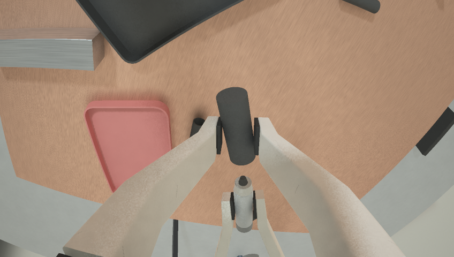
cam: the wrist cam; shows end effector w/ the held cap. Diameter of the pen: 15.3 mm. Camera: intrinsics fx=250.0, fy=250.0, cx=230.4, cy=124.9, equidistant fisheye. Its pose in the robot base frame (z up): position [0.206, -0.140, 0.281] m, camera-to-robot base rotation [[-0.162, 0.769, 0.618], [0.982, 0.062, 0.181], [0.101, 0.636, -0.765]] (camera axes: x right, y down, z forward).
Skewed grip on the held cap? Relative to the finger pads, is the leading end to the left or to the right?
Right

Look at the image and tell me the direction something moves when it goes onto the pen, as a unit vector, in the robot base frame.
[0.98, 0.21, 0.02]

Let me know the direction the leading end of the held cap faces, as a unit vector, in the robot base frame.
[0.95, 0.31, 0.04]

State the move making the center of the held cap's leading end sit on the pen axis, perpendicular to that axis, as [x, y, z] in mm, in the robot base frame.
[0.1, -0.3, 0.0]

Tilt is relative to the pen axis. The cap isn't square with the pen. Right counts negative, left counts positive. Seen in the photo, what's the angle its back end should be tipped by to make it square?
-6°

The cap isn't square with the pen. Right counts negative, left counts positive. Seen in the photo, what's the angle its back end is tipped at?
6°

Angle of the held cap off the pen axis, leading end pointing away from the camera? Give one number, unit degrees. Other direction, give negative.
0

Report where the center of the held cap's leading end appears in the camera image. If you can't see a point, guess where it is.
(242, 156)

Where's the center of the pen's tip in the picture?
(242, 177)

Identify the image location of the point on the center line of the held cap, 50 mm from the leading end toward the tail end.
(232, 97)

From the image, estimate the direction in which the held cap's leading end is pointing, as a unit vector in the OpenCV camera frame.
[0.16, 0.78, 0.61]

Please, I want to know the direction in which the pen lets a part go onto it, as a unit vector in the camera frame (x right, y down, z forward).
[0.05, 0.78, 0.63]

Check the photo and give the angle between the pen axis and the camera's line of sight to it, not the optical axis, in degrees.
39°

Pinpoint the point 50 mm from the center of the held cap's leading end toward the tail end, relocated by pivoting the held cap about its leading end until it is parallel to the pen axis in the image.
(240, 96)

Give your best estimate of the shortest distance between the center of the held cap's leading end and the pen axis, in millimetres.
0.3 mm
